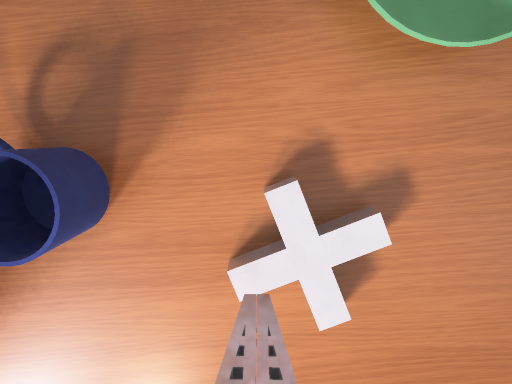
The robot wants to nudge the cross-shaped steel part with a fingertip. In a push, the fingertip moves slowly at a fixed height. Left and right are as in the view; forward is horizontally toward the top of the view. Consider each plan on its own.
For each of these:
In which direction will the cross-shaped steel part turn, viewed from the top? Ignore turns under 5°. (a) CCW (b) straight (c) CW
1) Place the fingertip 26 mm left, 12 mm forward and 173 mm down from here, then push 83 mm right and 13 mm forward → c
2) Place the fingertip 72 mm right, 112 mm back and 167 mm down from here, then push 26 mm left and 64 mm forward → b
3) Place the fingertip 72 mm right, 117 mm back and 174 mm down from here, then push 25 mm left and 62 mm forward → b
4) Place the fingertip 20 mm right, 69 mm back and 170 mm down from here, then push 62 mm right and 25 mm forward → a
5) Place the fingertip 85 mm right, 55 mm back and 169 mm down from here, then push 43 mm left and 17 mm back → c
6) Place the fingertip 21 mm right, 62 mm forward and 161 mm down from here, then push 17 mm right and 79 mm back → b
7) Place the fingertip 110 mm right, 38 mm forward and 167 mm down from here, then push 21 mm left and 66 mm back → c
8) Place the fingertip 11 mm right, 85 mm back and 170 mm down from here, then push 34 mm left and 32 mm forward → c
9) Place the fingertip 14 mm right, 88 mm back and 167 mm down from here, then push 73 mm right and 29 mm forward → a
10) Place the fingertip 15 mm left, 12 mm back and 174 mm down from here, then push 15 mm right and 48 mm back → a
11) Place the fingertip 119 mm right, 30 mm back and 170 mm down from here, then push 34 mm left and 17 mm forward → a
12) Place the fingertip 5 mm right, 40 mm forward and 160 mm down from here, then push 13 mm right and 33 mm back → b
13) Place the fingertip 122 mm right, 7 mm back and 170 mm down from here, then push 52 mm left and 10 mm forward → a
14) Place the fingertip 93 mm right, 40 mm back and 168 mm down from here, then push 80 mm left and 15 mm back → c
